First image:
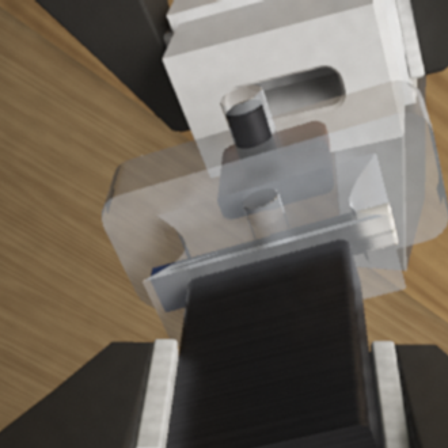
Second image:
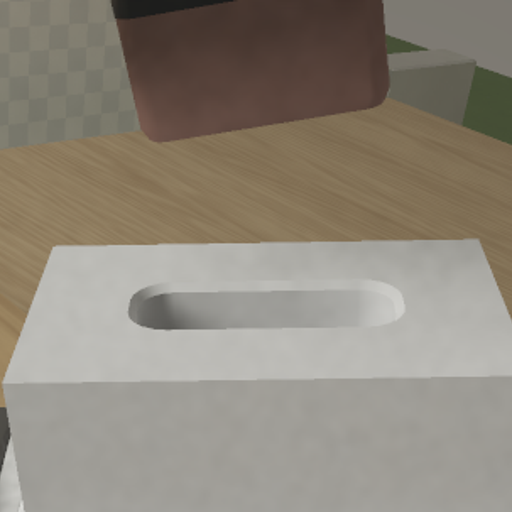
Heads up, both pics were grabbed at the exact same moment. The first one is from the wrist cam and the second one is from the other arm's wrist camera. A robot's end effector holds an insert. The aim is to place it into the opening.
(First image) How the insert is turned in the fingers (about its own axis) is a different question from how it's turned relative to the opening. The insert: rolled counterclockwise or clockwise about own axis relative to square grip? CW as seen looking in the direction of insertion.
Counterclockwise

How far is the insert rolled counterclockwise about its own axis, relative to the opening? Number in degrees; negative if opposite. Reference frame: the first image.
0

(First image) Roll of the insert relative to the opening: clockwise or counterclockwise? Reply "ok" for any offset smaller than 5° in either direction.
ok

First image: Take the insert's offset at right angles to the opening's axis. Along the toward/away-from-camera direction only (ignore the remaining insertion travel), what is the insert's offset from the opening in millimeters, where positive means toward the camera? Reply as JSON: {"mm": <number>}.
{"mm": -1}

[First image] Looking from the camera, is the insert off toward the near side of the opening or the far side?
Far side

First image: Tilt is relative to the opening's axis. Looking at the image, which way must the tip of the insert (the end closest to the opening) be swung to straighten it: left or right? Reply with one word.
right

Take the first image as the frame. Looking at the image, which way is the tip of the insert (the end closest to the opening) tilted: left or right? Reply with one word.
left

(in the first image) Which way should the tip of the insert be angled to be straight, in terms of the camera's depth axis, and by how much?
Toward the camera, 7°

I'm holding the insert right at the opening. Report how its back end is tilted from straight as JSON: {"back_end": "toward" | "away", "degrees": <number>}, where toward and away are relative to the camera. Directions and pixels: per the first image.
{"back_end": "toward", "degrees": 7}

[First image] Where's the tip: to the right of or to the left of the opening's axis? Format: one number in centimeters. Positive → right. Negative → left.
0.0
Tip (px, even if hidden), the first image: (275, 145)
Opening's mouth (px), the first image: (284, 98)
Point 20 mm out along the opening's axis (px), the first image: (267, 170)
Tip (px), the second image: (265, 114)
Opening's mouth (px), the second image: (266, 303)
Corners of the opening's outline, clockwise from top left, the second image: (141, 285), (391, 281), (400, 322), (132, 326)
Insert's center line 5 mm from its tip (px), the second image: (252, 29)
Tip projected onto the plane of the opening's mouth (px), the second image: (267, 298)
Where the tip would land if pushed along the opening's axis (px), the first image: (285, 103)

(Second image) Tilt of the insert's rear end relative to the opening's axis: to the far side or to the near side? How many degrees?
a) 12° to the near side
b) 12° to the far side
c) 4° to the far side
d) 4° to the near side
d

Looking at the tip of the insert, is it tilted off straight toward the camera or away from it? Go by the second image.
Away
